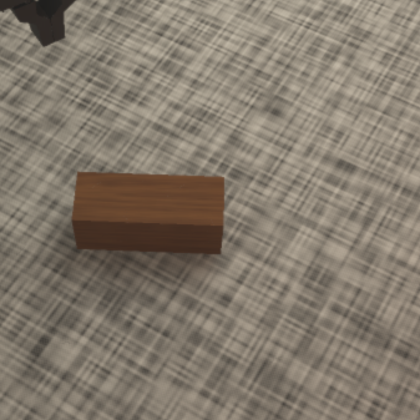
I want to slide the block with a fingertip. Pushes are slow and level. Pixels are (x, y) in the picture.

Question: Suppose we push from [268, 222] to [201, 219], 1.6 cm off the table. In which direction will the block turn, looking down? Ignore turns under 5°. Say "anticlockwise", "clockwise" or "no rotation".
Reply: no rotation
